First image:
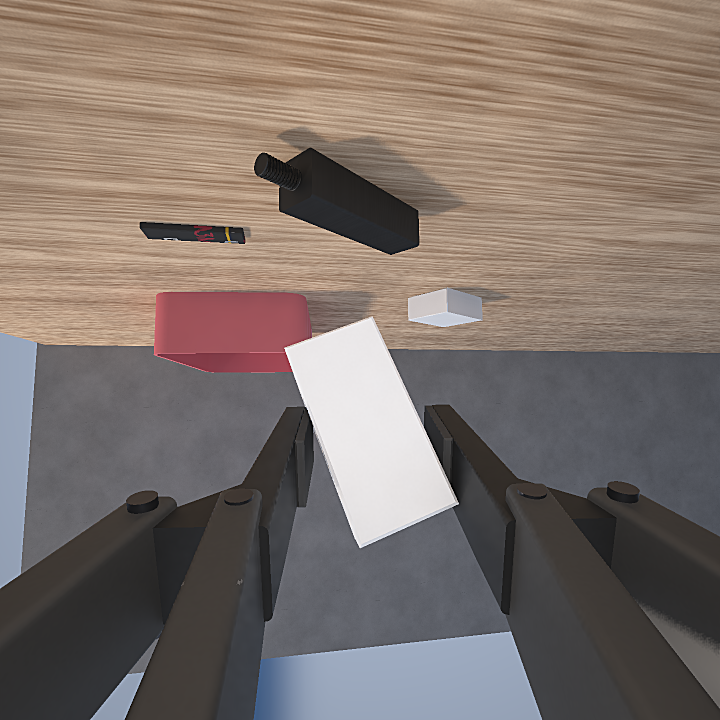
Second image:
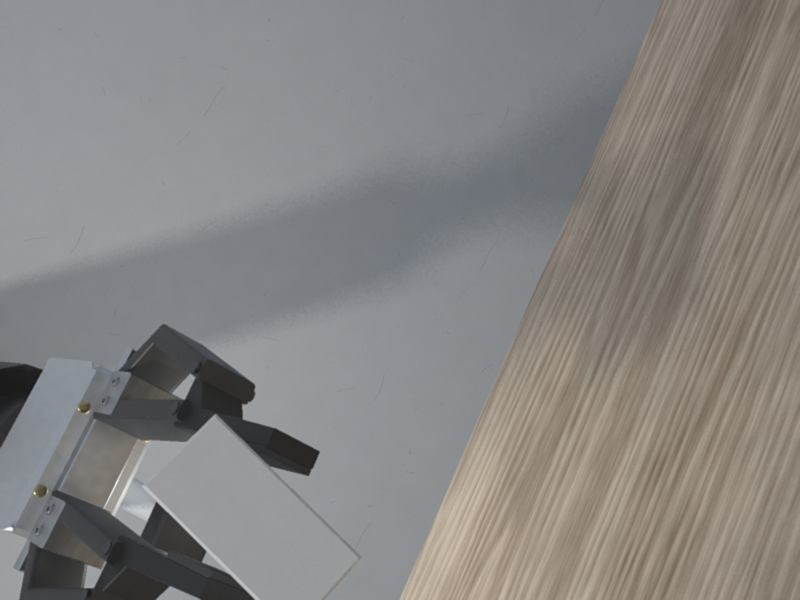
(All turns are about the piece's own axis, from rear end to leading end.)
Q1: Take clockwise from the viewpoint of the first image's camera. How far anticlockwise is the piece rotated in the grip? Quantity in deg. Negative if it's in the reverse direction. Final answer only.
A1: 21
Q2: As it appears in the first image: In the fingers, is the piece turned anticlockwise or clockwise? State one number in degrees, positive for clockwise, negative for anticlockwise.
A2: -21
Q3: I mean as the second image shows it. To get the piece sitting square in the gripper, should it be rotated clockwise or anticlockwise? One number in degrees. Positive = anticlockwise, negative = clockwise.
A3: 21
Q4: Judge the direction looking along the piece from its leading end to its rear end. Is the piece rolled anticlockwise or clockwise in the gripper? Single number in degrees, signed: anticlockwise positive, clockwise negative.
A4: -21
